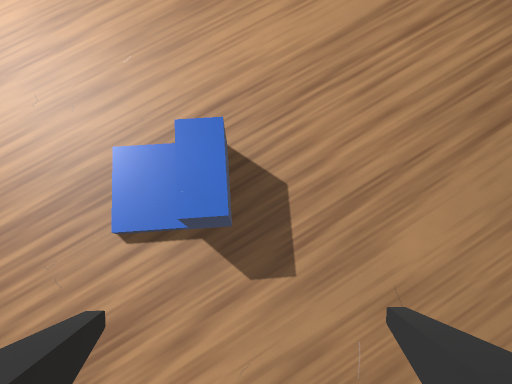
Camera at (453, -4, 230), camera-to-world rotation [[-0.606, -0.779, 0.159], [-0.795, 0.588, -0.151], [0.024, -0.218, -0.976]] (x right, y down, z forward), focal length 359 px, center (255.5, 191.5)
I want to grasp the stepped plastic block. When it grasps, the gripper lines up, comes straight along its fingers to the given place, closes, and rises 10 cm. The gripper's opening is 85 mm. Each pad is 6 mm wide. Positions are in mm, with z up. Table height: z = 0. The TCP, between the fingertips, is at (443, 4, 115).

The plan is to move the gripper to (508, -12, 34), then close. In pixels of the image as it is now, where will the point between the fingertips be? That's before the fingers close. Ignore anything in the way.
(199, 182)

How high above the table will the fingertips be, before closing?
34 mm

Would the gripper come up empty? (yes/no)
no

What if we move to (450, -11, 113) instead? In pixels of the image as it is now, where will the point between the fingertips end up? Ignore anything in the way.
(271, 267)

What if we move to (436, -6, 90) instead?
(279, 307)

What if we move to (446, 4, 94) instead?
(242, 302)

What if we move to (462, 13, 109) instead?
(187, 282)

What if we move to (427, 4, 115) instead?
(279, 361)

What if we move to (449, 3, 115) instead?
(236, 297)

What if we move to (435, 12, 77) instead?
(242, 334)

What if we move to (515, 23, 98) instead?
(89, 181)
